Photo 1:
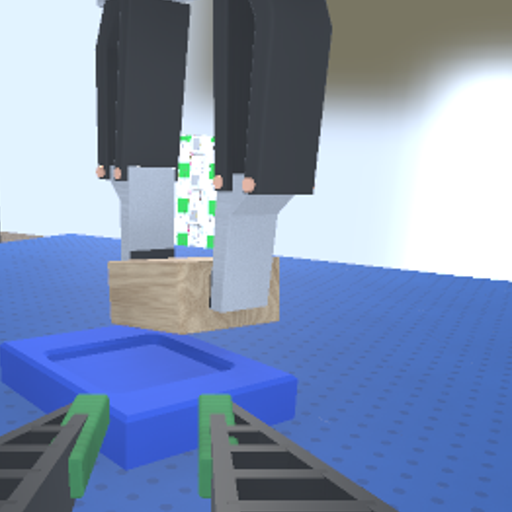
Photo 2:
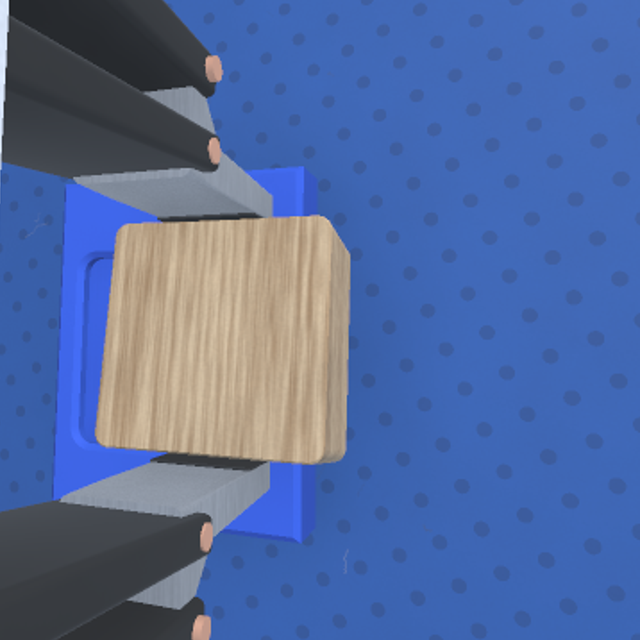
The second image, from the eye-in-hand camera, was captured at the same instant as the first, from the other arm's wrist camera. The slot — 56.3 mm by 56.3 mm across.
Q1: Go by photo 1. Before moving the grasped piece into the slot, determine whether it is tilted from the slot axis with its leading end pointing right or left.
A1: right
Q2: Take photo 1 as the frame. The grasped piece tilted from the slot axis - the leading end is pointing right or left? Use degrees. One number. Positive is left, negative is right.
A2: -3.5
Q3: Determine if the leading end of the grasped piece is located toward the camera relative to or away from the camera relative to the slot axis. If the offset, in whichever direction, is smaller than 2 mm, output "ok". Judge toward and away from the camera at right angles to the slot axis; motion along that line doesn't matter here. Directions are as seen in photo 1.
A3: away
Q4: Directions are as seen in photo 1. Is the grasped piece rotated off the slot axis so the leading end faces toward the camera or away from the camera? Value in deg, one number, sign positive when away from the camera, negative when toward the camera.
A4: -7.3
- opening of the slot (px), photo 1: (137, 359)
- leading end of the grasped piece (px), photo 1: (194, 322)
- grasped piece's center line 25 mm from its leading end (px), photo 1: (192, 263)
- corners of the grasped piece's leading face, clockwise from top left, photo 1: (108, 323), (203, 312), (283, 320), (182, 335)
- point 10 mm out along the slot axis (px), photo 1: (138, 335)
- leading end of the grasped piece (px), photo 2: (245, 348)
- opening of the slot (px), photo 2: (161, 351)
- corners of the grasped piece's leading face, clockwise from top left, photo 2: (161, 251), (351, 247), (345, 463), (143, 446)
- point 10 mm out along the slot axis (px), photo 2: (145, 351)
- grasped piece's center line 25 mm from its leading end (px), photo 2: (212, 333)
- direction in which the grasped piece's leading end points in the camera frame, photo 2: [0.34, 0.24, 0.91]
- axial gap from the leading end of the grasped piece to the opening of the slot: 11 mm
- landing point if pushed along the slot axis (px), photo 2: (258, 348)
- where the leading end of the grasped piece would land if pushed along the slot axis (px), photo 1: (193, 347)
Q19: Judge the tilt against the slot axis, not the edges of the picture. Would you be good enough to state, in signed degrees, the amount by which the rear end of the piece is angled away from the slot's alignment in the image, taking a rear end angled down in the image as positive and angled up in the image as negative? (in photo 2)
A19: -7.9°
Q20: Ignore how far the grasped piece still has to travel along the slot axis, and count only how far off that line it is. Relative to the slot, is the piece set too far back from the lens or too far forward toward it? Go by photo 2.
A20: Too far forward toward the lens, 30 mm.
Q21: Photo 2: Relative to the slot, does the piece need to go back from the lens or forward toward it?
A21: Back from the lens, 30 mm.
